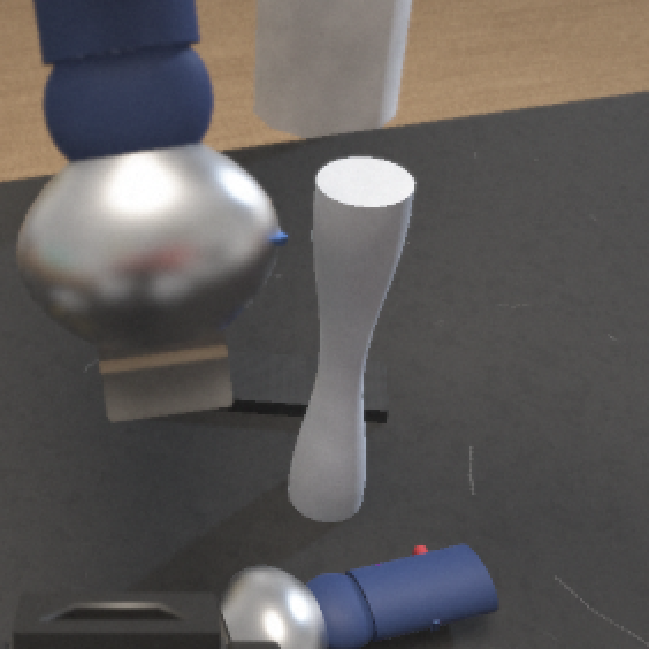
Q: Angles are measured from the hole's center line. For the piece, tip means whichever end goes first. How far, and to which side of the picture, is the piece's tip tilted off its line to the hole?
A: 8° to the right
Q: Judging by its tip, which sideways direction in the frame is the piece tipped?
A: Right
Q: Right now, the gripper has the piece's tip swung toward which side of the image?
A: Right
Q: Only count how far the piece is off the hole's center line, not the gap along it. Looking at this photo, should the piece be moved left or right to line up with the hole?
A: It should be moved left.
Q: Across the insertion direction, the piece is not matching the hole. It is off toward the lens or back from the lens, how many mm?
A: Back from the lens, 11 mm.
